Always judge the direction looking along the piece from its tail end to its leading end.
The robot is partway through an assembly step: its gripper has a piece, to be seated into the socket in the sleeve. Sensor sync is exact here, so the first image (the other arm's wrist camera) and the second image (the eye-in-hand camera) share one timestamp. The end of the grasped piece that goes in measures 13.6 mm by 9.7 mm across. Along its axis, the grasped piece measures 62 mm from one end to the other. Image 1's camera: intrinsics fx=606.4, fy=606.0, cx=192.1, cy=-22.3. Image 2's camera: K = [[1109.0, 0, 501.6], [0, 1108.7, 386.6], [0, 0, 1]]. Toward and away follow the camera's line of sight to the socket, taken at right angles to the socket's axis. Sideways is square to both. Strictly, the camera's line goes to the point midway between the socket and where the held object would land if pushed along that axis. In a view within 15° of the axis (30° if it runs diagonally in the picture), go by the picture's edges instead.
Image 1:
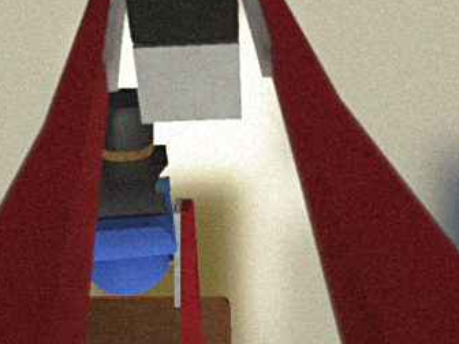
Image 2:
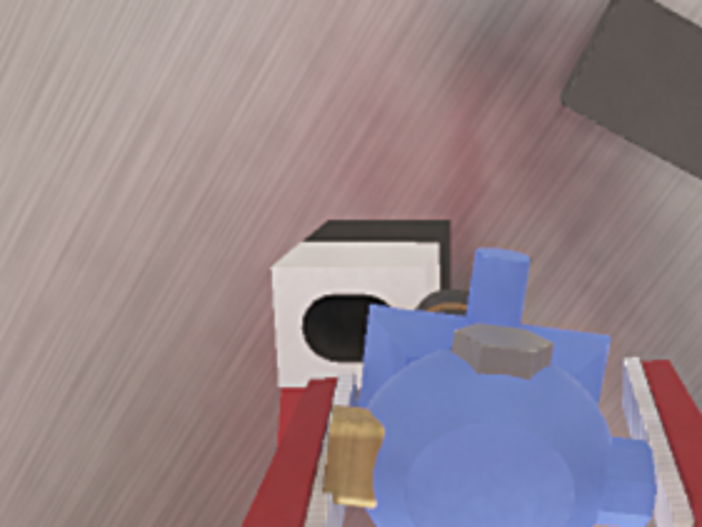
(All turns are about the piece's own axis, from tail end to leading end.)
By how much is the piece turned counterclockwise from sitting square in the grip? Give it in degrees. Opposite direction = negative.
-11
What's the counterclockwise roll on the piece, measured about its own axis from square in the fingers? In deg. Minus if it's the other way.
-11
